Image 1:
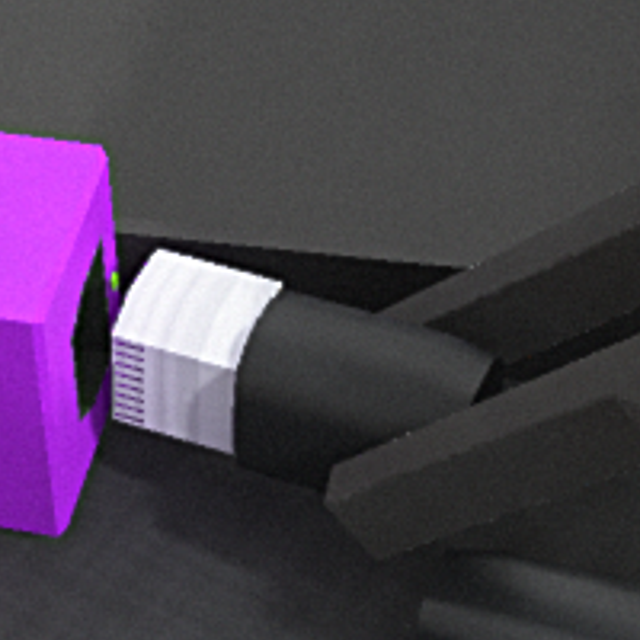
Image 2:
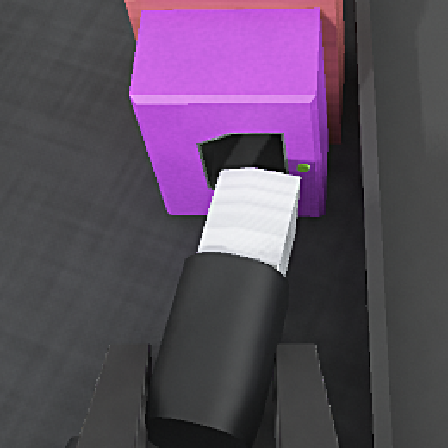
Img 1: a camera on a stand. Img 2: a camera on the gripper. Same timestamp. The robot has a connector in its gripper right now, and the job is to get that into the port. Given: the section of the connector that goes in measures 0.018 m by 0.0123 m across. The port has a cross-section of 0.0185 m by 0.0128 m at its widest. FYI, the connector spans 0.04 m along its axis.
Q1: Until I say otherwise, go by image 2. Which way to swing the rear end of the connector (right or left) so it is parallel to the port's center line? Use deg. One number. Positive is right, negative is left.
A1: 9
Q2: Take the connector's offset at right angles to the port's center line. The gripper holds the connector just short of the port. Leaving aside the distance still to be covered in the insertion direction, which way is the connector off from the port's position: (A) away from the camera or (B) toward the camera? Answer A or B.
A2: A
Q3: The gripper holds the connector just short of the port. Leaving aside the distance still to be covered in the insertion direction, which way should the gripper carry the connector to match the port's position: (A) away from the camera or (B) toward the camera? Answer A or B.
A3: B
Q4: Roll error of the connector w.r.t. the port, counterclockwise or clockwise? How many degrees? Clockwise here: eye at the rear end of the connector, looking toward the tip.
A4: Clockwise, 6°
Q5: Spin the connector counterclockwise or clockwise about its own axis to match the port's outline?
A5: Counterclockwise
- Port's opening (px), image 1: [91, 338]
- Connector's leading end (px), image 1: [134, 342]
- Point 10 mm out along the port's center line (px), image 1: [178, 351]
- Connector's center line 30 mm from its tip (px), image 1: [387, 415]
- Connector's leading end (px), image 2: [259, 196]
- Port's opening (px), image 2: [245, 166]
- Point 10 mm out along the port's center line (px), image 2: [240, 222]
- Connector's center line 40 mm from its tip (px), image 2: [196, 440]
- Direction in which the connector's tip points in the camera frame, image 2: [0.23, -0.85, 0.48]
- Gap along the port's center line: 0.0042 m
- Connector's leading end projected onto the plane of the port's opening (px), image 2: [261, 174]
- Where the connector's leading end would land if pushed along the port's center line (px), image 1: [98, 337]
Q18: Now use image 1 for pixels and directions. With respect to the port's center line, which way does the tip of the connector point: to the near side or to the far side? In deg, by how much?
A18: Far side, 6°
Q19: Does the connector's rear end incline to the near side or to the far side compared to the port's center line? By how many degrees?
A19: Near side, 6°
